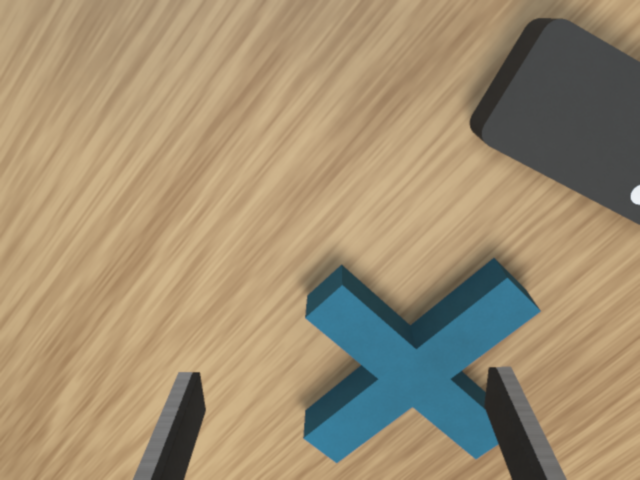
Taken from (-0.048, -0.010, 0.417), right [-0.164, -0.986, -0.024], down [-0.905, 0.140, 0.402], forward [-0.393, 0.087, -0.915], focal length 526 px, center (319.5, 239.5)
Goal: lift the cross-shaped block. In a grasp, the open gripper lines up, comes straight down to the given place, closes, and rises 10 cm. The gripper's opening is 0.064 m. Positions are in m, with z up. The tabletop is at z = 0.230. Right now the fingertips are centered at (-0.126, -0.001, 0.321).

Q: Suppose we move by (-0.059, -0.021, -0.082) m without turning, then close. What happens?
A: It's held firmly, and lifts cleanly.

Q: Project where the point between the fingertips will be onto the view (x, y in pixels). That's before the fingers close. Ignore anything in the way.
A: (410, 365)

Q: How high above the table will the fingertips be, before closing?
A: 0.010 m

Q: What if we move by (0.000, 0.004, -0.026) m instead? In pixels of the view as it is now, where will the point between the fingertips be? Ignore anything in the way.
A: (326, 326)

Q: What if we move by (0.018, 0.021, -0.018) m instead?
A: (248, 290)
